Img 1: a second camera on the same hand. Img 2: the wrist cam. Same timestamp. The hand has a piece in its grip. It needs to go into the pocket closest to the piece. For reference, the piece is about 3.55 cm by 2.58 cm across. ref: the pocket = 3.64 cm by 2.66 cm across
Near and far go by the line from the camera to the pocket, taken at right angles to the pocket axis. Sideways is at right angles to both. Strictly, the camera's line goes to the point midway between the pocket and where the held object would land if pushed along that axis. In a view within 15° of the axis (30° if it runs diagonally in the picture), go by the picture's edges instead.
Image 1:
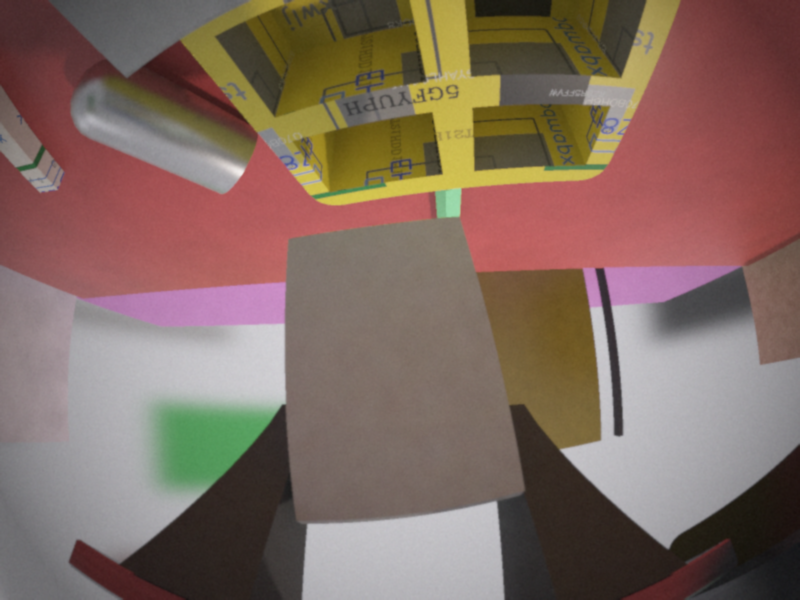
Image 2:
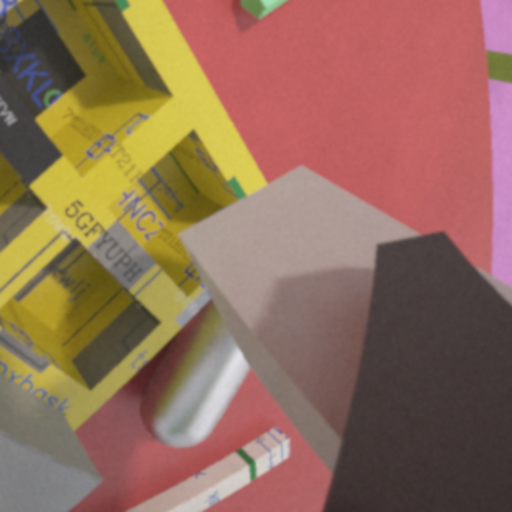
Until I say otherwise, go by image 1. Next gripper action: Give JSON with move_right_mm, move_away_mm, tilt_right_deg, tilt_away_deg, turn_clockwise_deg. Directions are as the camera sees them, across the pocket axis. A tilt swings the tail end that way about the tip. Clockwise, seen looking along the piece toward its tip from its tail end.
{"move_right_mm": -1.2, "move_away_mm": 0.0, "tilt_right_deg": -5, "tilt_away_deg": 12, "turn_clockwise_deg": -11}
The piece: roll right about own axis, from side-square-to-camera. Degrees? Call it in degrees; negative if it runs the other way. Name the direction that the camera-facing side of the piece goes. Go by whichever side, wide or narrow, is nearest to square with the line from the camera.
-1
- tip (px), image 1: (378, 258)
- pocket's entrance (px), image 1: (372, 156)
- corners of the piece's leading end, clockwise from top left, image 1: (292, 237), (455, 216), (444, 275), (319, 291)
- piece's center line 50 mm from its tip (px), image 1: (408, 485)
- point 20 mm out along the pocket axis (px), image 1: (372, 218)
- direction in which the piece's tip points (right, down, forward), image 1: [-0.14, -0.88, 0.45]
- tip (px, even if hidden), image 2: (270, 269)
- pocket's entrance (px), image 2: (190, 218)
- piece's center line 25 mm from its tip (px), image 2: (341, 339)
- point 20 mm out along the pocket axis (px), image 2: (239, 252)
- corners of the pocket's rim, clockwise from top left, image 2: (106, 207), (193, 128), (257, 226), (187, 297)
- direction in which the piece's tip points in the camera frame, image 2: [-0.43, -0.24, 0.87]
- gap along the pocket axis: 3.06 cm
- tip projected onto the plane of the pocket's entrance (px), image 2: (188, 214)
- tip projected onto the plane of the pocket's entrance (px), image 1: (377, 156)
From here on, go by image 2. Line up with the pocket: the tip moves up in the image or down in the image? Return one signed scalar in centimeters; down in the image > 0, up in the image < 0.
0.06
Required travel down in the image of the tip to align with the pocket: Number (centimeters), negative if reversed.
0.06
